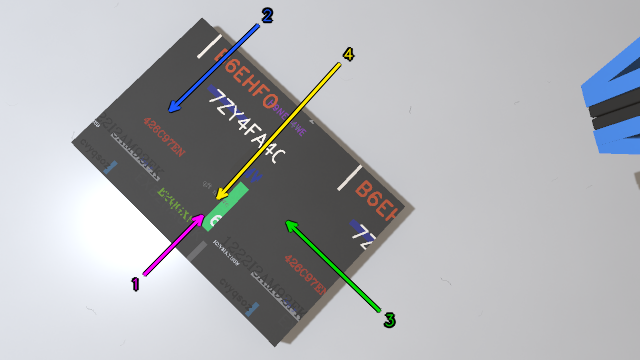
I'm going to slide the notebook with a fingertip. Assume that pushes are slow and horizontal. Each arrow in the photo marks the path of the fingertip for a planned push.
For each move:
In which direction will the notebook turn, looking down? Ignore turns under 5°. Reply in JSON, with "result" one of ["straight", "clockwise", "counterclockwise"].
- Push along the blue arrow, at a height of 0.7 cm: {"result": "counterclockwise"}
